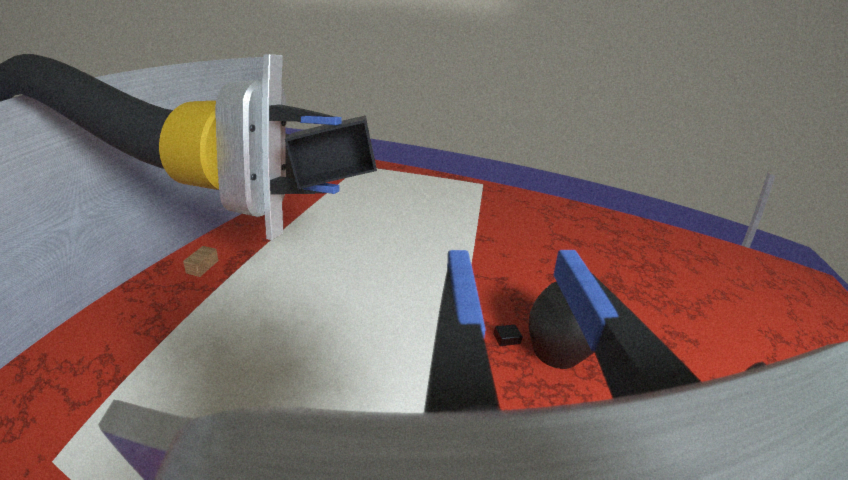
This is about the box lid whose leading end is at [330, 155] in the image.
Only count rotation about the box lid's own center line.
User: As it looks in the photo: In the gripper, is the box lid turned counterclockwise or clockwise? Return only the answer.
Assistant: counterclockwise

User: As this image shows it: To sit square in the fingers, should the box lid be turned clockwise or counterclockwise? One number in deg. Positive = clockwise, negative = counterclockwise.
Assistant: 15

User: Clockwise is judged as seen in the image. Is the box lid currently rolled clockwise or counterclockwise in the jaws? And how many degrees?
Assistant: counterclockwise, 15°
